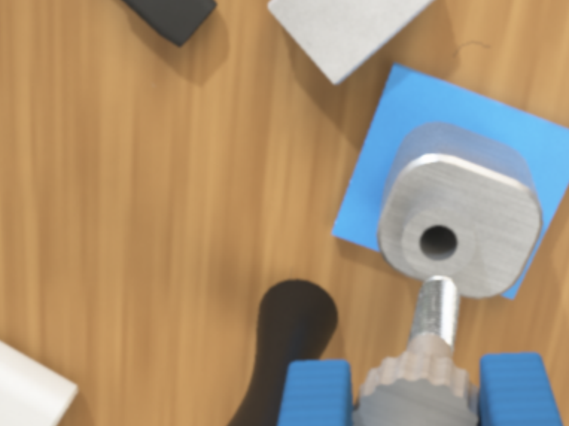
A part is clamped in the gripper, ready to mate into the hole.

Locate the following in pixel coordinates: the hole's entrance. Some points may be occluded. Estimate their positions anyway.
(438, 243)

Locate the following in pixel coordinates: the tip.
(439, 294)

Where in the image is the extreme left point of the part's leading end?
(419, 293)

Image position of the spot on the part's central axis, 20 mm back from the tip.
(431, 341)

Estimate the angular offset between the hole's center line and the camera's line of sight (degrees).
21.5

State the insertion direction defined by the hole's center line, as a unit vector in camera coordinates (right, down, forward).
[0.05, -0.43, 0.90]

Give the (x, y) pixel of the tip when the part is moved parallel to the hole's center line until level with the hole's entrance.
(438, 207)

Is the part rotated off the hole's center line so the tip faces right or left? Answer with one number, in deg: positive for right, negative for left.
4.4

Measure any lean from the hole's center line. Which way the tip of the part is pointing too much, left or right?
It points too much to the right.

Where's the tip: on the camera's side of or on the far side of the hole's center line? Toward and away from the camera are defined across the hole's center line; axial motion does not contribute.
Camera's side

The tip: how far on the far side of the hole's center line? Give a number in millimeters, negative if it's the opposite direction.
-9

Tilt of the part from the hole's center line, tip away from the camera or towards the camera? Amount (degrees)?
0.5° away

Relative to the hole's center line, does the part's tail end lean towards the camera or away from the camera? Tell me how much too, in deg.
0.5° towards
